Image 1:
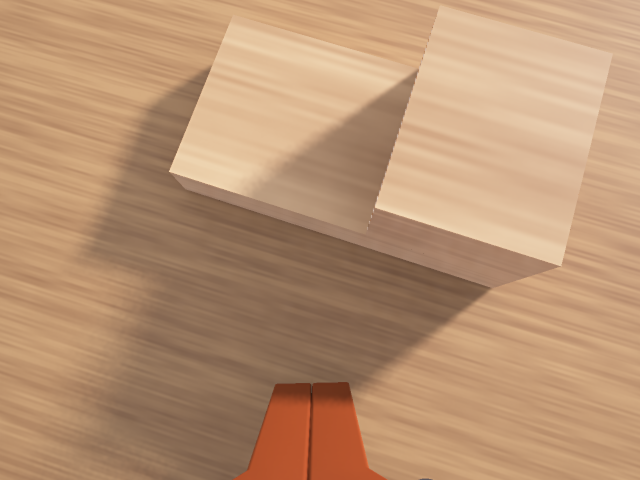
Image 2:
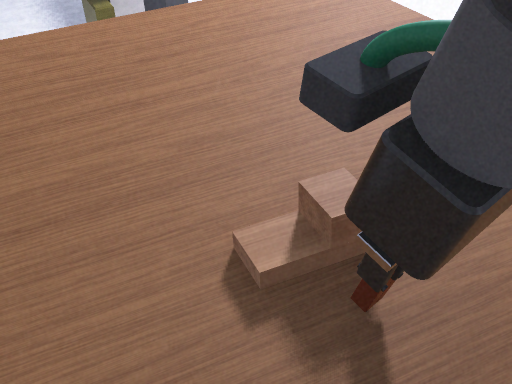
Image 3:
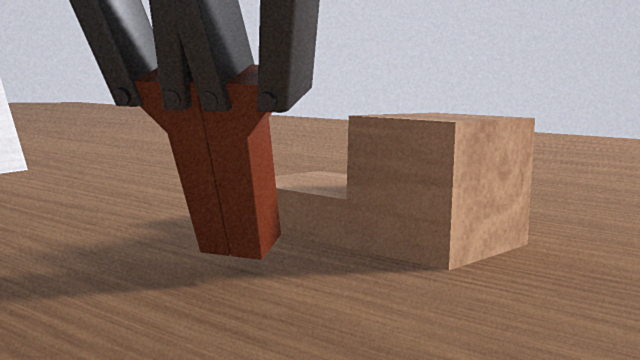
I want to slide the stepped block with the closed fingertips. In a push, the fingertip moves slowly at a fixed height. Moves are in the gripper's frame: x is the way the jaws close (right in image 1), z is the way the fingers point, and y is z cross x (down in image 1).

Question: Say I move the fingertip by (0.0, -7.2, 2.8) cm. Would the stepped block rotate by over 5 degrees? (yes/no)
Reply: yes

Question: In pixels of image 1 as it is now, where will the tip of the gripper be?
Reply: (308, 126)

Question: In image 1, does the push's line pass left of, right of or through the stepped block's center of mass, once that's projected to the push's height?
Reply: Left of it
